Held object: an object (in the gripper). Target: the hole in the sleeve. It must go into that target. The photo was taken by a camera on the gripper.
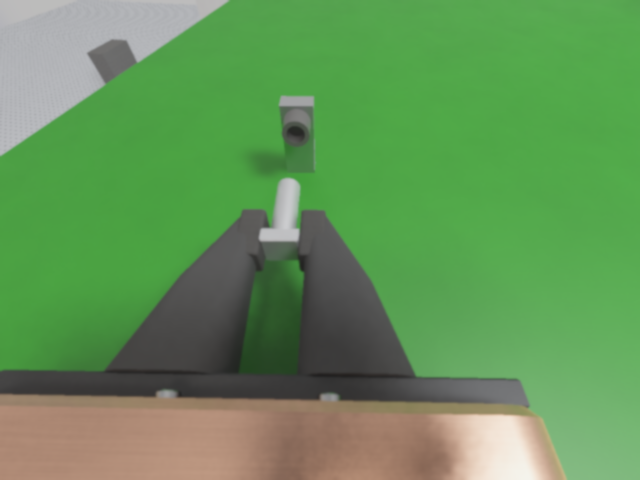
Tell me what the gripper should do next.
It's lined up and straight, so slide it straight in.
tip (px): (288, 187)
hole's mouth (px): (295, 134)
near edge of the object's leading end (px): (290, 178)
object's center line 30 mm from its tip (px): (281, 242)
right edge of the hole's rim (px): (304, 136)
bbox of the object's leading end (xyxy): [277, 178, 299, 195]
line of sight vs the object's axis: 42.5°
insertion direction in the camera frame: [0.02, -0.80, 0.60]
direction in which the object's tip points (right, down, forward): [0.02, -0.80, 0.60]
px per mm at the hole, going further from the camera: 1.7
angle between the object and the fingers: 0.0°
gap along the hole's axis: 40.8 mm
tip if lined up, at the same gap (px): (289, 187)
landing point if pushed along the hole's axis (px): (295, 134)
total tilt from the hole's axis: 0.0°
